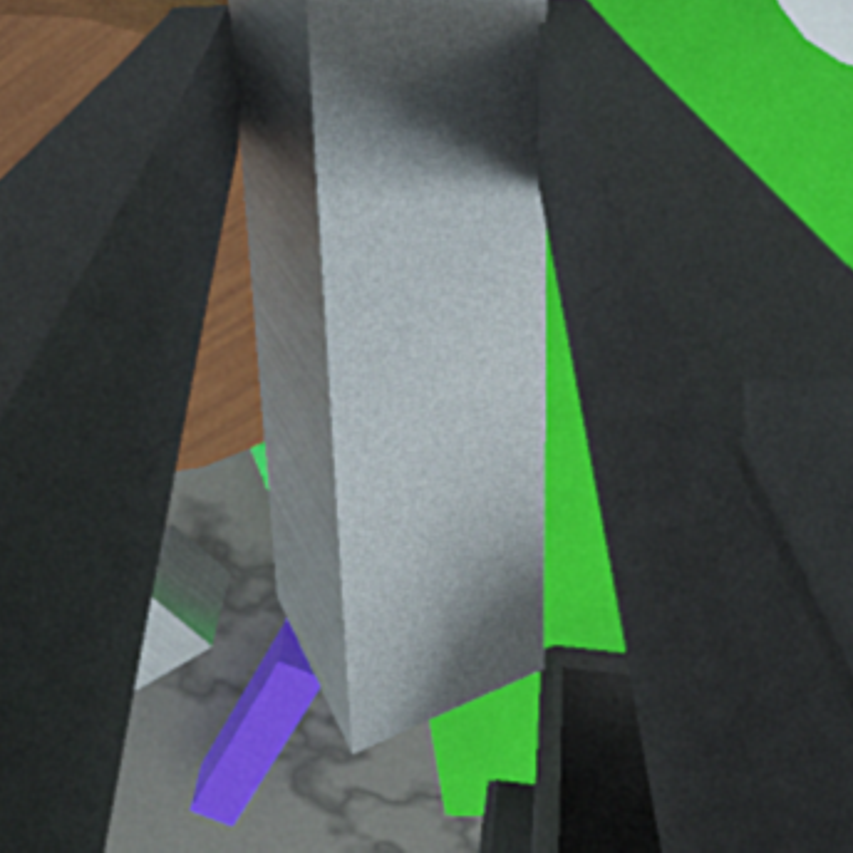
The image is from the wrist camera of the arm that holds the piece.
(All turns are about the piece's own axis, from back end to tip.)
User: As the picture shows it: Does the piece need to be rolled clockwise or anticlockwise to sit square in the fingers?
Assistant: Clockwise
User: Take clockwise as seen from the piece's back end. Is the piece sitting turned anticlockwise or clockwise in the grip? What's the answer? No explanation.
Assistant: Anticlockwise
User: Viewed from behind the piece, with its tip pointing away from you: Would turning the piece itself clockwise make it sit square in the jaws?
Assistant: Yes
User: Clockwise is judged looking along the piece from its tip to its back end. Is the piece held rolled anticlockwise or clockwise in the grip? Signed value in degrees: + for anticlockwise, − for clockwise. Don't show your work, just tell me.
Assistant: -25
